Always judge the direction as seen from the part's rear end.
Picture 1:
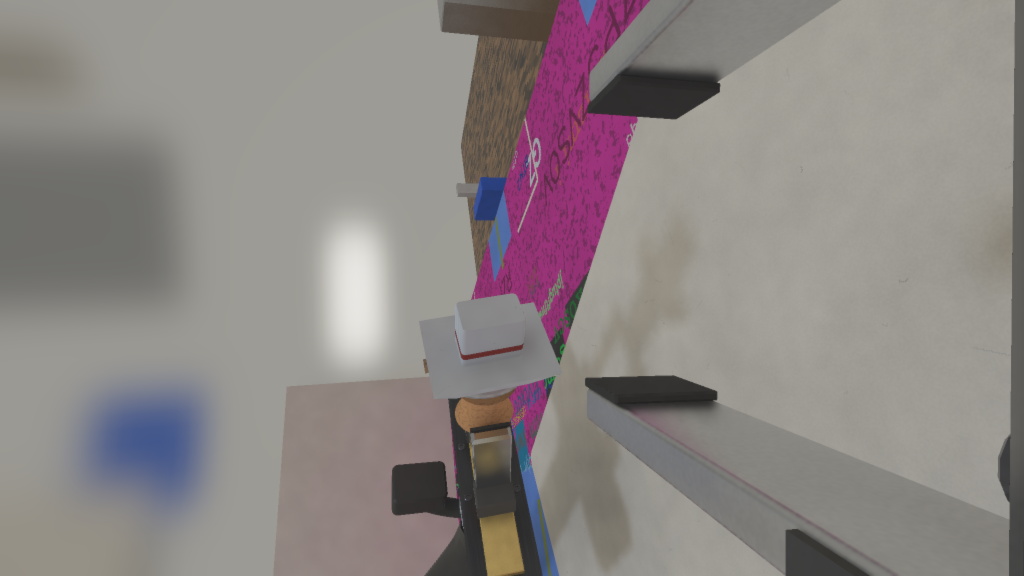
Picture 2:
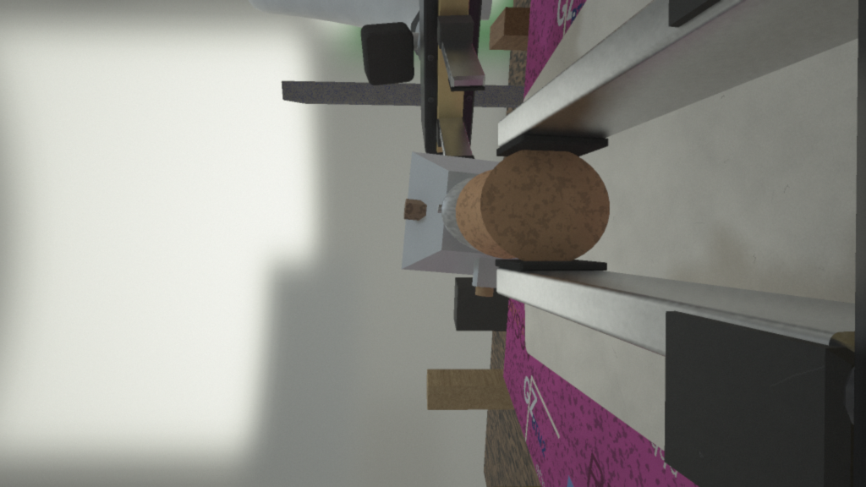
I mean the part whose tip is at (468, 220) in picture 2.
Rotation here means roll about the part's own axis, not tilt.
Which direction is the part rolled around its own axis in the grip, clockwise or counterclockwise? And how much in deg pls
4.7 degrees clockwise
